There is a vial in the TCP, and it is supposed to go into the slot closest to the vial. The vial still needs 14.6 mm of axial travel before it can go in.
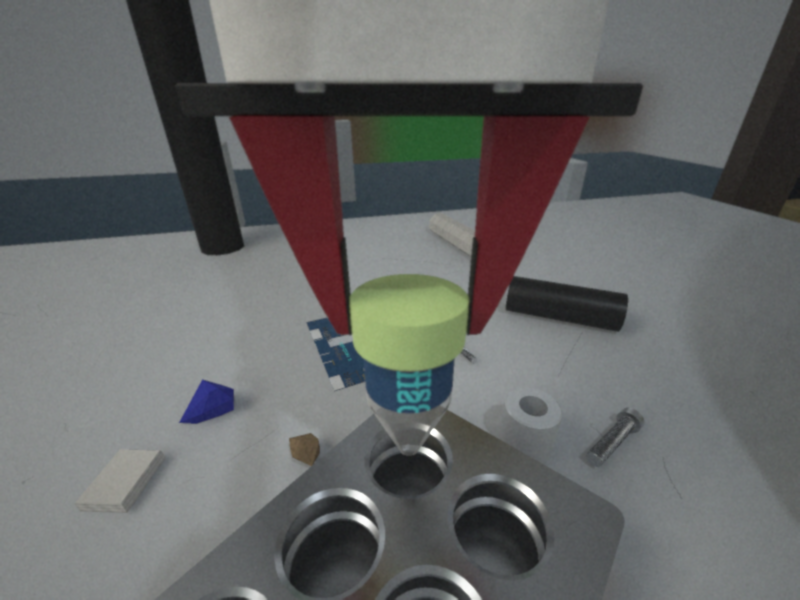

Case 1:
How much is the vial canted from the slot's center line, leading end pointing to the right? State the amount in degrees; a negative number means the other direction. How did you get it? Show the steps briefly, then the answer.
Leading end at (409, 447)
50 mm back along its center line: (409, 328)
If it were straight, that would be at (409, 333)
The difference has a component of 0.2 px to the right
At about 3.38 px/mm, that's 0.2 / 3.38 = 0.1 mm
Its tail end leans asin(0.1 / 50) = 0° that way
Final answer: 0
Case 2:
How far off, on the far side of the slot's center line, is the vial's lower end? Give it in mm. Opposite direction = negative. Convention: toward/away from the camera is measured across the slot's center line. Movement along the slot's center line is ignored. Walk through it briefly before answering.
Leading end at (409, 447), slot at (408, 456)
Gap along the axis ≈ 14.6 mm
Pushed straight in, it lands at (409, 473)
Its miss has a component of 16.6 px nearer to the camera
Scale that way ≈ 2.27 px/mm
Offset = 16.6 / 2.27 = 7.3 mm
Final answer: -7.3
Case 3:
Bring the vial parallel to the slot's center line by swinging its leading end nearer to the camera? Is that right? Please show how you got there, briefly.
Leading end at (409, 447)
50 mm back along its center line: (409, 328)
If it were straight, that would be at (409, 333)
The difference has a component of 5.1 px further from the camera
At about 1.92 px/mm, that's 5.1 / 1.92 = 2.7 mm
Its tail end leans asin(2.7 / 50) = 3° that way, so its leading end points nearer to the camera
Final answer: no
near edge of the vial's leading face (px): (409, 455)
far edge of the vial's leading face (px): (409, 440)
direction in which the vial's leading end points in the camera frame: [0.00, 0.89, 0.46]
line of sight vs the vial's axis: 41°
